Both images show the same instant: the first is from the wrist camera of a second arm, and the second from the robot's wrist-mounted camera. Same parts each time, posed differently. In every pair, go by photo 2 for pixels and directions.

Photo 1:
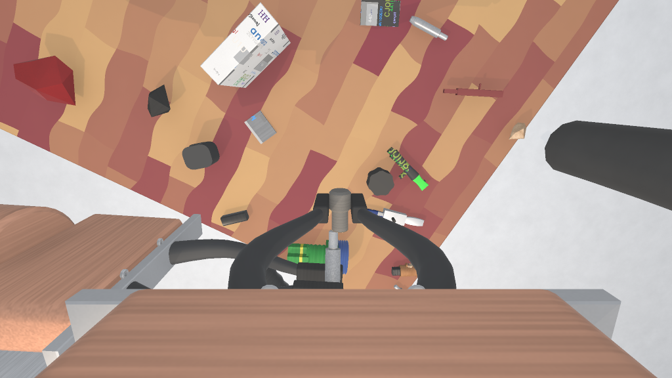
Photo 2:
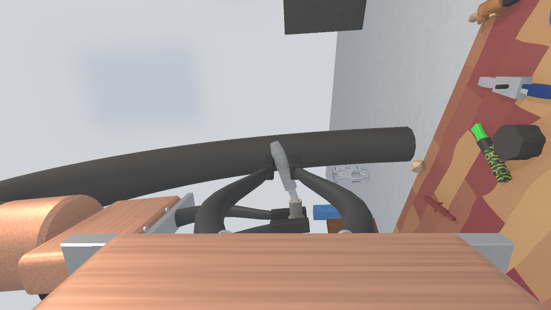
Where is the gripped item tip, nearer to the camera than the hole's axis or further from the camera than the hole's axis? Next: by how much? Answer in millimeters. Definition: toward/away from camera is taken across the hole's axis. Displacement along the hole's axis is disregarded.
4 mm nearer

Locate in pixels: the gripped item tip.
(295, 201)

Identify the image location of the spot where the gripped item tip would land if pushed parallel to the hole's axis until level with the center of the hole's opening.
(295, 202)

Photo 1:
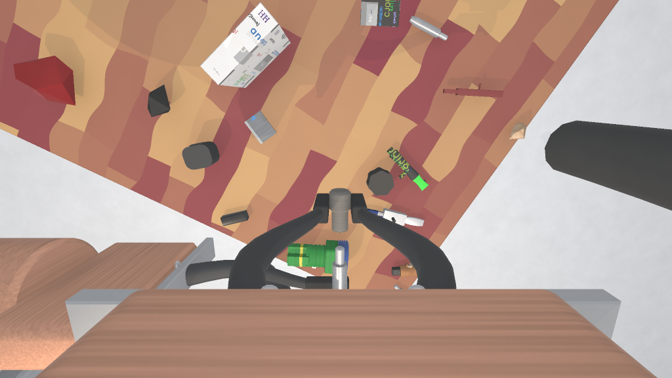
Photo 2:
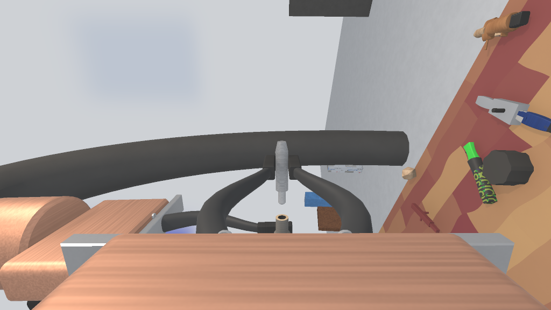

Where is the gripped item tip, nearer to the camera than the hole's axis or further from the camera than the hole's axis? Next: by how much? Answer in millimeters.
0 mm

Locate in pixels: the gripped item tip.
(281, 203)

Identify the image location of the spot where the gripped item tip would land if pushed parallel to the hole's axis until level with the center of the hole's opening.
(282, 217)

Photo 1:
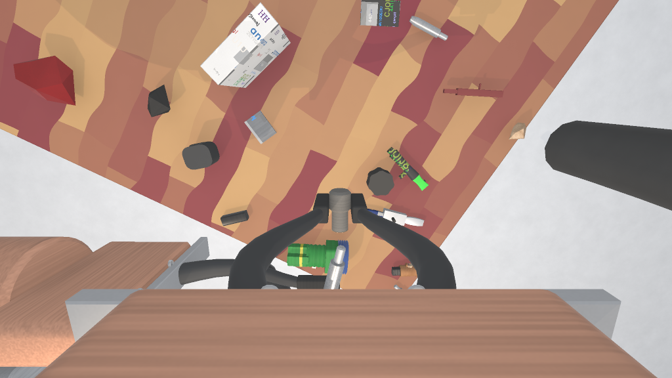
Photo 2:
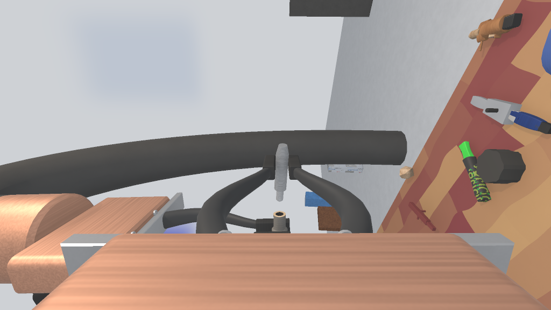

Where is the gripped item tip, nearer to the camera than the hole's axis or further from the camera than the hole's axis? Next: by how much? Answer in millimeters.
1 mm further

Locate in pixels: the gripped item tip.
(279, 199)

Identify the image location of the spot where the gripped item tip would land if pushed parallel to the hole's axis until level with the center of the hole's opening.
(279, 213)

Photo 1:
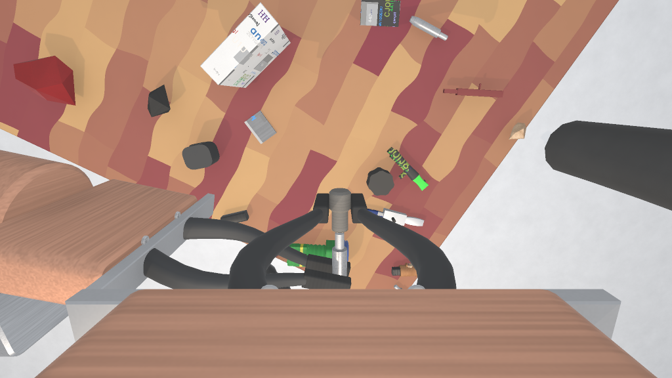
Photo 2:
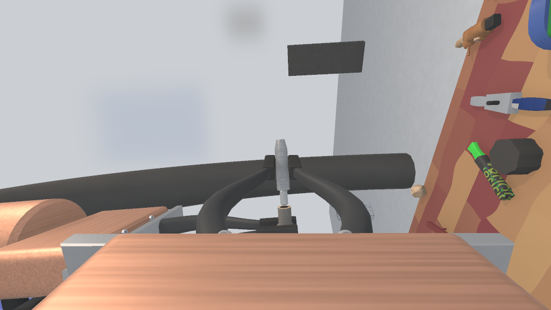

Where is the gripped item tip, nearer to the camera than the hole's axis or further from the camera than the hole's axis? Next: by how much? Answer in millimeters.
0 mm

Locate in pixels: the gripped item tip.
(284, 204)

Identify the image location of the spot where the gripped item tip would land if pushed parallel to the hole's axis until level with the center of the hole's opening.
(284, 206)

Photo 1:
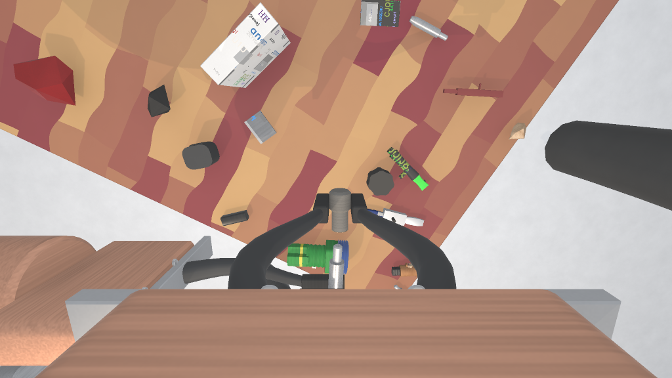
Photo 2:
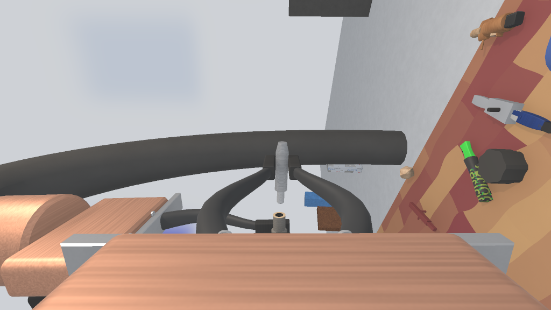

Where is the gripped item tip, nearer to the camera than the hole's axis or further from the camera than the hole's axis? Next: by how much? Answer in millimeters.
1 mm nearer

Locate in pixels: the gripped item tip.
(280, 202)

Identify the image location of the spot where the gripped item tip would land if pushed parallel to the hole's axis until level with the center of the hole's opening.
(280, 215)

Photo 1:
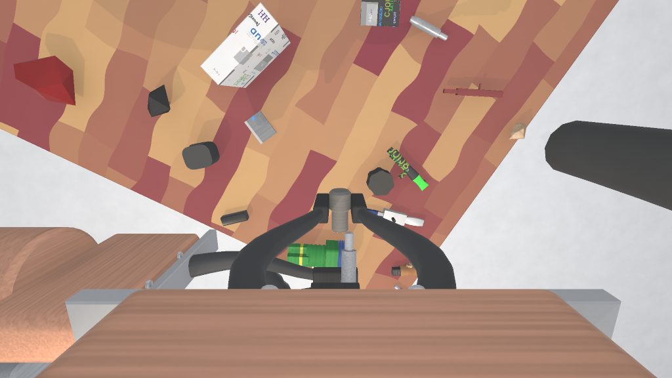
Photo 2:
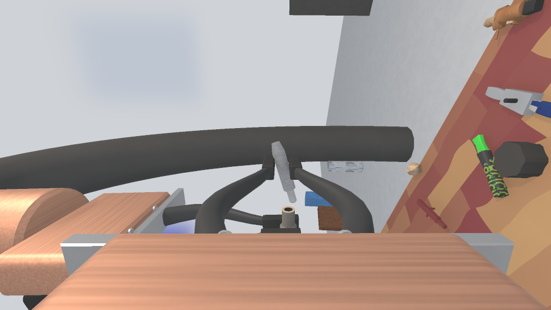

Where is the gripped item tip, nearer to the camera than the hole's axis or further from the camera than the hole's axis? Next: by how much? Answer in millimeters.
6 mm further

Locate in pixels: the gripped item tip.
(293, 201)

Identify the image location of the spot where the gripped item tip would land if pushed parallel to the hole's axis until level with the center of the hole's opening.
(293, 205)
